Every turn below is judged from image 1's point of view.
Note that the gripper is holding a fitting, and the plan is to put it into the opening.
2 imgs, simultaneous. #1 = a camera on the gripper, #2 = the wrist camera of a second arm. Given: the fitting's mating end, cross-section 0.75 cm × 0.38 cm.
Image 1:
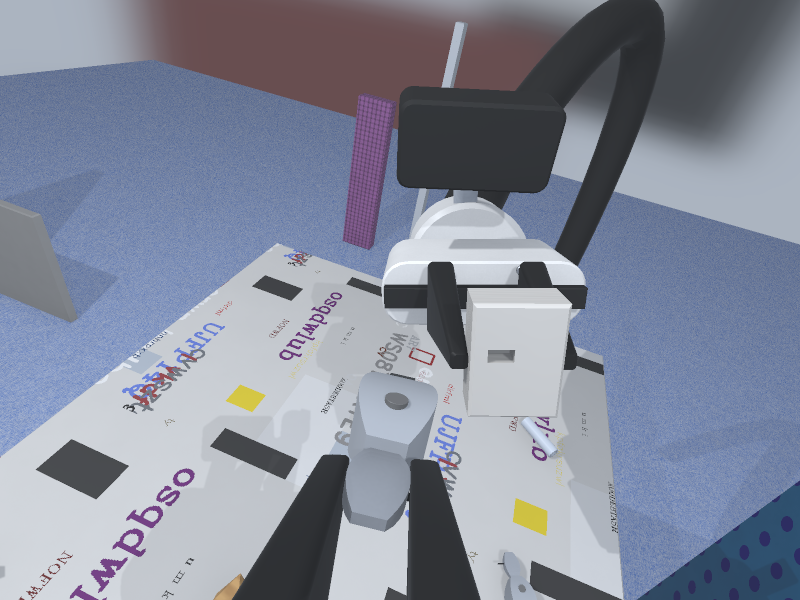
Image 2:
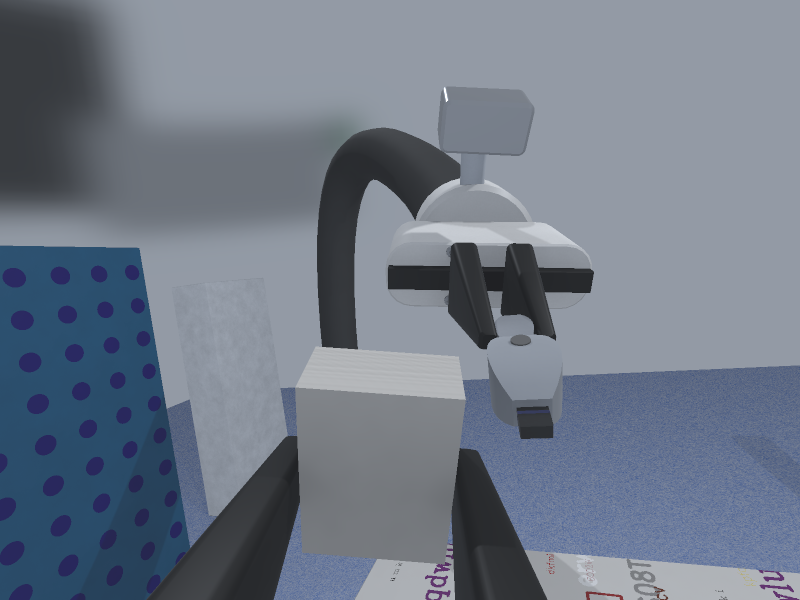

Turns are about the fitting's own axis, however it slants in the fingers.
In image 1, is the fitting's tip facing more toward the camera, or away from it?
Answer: away
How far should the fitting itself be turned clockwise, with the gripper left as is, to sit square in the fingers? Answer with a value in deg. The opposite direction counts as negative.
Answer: -9
